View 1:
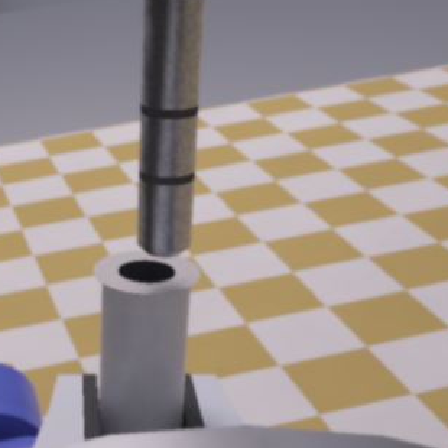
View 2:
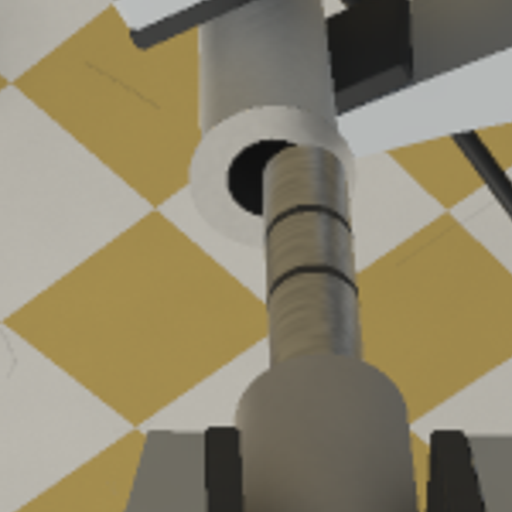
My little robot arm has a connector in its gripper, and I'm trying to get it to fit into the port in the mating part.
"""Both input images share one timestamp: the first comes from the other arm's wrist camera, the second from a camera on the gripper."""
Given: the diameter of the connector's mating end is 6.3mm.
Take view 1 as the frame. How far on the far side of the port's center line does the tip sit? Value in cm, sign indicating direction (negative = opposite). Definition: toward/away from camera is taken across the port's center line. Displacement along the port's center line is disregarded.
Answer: -0.32
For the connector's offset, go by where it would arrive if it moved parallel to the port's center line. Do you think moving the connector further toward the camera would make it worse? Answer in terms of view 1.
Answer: Yes
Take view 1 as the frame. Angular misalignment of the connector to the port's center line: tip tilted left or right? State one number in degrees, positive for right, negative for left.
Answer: 1
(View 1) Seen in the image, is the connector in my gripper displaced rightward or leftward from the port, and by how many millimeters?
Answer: Rightward, 1.9 mm
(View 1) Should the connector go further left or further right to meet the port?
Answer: left
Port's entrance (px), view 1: [146, 271]
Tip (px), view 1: [163, 250]
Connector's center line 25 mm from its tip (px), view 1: [172, 33]
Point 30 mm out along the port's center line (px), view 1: [157, 20]
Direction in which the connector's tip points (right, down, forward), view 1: [0.00, 0.90, 0.43]
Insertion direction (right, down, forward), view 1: [-0.01, 0.90, 0.44]
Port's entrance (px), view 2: [272, 178]
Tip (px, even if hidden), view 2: [304, 174]
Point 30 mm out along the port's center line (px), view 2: [289, 414]
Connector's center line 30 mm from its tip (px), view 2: [321, 423]
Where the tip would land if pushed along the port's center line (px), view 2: [301, 145]
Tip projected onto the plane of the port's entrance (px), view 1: [161, 283]
